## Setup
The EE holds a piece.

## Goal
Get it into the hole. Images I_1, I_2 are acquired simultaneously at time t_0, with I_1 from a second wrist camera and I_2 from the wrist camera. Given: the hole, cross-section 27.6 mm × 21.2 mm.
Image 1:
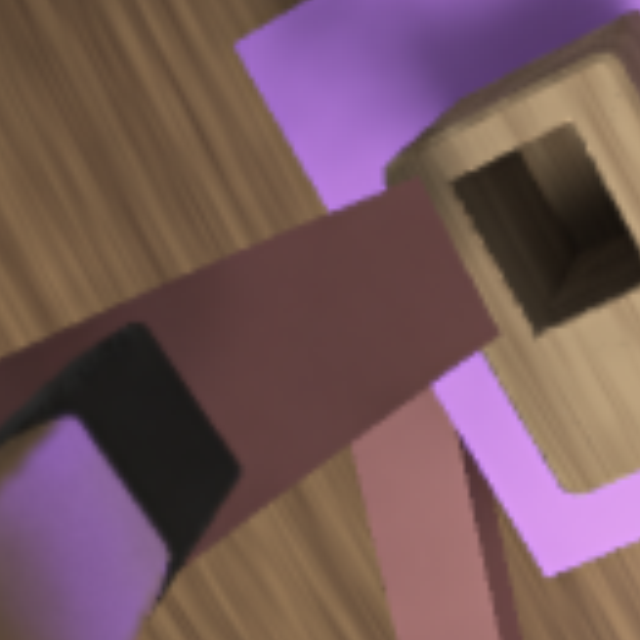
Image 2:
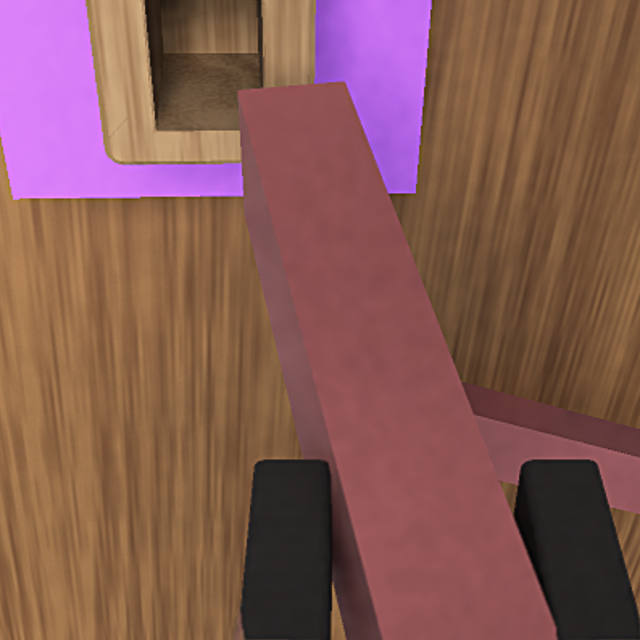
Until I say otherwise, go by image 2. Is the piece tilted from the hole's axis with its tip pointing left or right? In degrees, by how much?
7° left
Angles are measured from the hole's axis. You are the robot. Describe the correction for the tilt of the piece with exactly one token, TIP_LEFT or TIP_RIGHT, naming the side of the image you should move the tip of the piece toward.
TIP_RIGHT
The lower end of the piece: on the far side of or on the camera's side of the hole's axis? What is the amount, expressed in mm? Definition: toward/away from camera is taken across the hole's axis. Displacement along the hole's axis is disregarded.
7.2 mm to the far side
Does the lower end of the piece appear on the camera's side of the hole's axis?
No
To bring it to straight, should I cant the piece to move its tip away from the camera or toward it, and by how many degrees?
Tip away from the camera, 9°
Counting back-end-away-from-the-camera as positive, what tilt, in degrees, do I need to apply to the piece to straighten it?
-9 degrees
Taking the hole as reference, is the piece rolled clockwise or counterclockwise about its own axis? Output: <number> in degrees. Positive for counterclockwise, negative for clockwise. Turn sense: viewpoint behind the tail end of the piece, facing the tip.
1
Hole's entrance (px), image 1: (552, 230)
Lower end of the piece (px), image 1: (408, 282)
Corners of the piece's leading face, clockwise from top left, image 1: (318, 233), (418, 175), (501, 334), (399, 385)
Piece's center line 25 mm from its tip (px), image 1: (323, 330)
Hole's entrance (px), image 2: (206, 61)
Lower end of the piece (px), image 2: (292, 149)
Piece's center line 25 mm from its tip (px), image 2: (319, 237)
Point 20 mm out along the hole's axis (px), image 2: (205, 104)
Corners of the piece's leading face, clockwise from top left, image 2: (237, 90), (345, 81), (341, 203), (244, 213)
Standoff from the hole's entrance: 23.8 mm
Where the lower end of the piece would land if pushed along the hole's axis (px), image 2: (285, 96)
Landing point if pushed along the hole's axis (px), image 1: (448, 234)
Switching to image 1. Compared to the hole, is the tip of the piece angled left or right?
Right.
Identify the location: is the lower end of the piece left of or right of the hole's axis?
Left
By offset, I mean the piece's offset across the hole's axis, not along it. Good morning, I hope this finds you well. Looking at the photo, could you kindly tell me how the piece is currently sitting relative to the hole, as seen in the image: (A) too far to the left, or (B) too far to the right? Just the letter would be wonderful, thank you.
A
